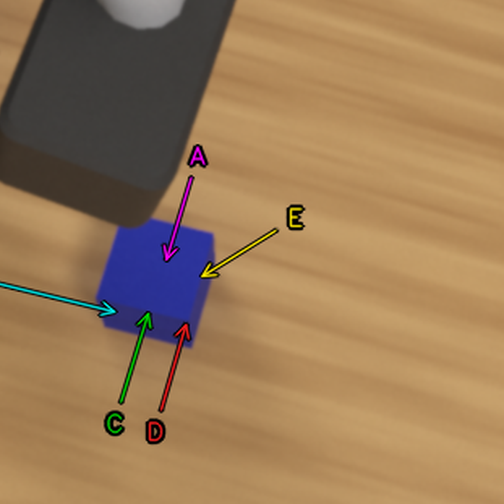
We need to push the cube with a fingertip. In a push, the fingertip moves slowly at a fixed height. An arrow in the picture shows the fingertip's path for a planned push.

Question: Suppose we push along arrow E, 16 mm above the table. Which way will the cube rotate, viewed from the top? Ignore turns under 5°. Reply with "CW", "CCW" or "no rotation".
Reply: no rotation
